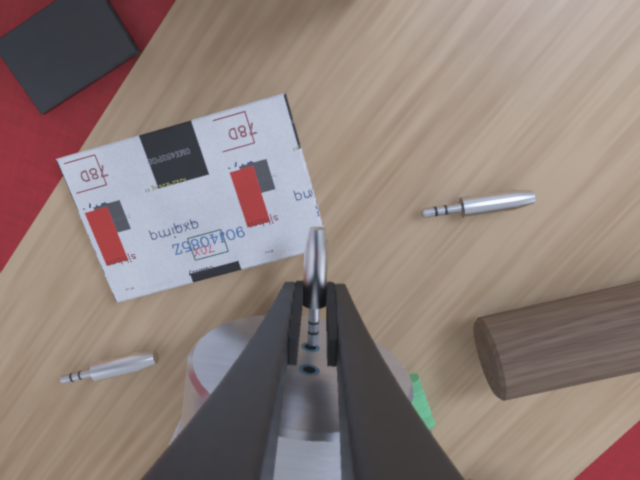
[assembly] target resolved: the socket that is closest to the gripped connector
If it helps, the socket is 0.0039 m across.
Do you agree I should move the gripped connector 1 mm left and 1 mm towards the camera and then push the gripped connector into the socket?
Not yet. Swing the gripped connector's rear end 7 degrees right, pivoting on its tip. Then make that move, and guide it straight in.

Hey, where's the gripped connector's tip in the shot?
[312, 344]

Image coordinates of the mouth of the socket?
[310, 347]

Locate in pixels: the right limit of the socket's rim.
[316, 348]

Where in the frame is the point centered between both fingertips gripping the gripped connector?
[314, 292]

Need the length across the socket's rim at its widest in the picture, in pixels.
12 px

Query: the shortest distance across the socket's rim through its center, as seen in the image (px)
6 px

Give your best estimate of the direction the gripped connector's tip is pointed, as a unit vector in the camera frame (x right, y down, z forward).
[-0.04, 0.96, 0.27]

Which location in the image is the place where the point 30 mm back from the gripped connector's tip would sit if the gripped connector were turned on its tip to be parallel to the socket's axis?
[328, 256]

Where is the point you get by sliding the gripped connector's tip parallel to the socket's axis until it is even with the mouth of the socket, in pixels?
[312, 345]
